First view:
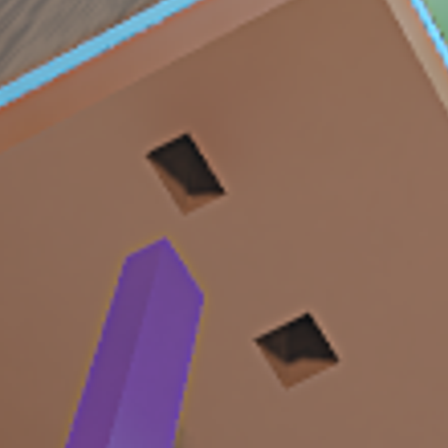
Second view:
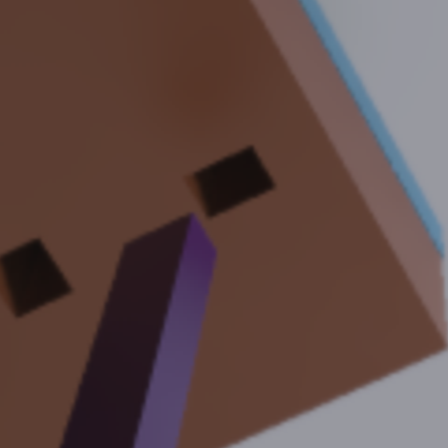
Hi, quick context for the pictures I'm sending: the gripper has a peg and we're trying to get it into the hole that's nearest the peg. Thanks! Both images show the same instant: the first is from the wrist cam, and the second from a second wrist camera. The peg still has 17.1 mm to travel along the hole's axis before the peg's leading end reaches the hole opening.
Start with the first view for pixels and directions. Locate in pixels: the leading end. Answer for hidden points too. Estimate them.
(165, 275)

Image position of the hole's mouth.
(185, 174)

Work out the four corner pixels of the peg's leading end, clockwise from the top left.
(126, 255), (166, 235), (205, 294), (165, 314)

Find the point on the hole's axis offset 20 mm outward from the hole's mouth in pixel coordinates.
(169, 244)

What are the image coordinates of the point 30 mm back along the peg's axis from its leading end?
(127, 420)

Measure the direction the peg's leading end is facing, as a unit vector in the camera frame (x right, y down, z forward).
[-0.03, -0.43, 0.90]

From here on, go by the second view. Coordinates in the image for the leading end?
(171, 246)

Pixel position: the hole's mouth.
(229, 182)

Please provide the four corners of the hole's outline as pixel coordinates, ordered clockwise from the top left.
(182, 177), (251, 144), (277, 187), (208, 219)

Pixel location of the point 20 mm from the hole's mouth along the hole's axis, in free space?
(216, 267)

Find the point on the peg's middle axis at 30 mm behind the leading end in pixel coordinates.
(130, 398)

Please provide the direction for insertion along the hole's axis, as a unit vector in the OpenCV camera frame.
[-0.05, -0.45, 0.89]

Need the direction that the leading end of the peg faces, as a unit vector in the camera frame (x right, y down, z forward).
[-0.03, -0.43, 0.90]

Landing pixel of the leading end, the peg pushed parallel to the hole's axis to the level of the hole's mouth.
(186, 174)

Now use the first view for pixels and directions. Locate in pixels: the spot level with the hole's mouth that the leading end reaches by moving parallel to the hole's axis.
(180, 212)

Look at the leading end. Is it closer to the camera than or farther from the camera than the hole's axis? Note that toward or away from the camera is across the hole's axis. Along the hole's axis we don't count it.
farther

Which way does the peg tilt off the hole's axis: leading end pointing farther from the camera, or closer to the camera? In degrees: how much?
closer, 1°

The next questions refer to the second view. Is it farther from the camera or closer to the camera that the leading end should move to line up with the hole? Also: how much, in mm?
0.0 mm

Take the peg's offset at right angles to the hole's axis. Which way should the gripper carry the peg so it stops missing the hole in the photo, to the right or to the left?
It should carry it to the right.
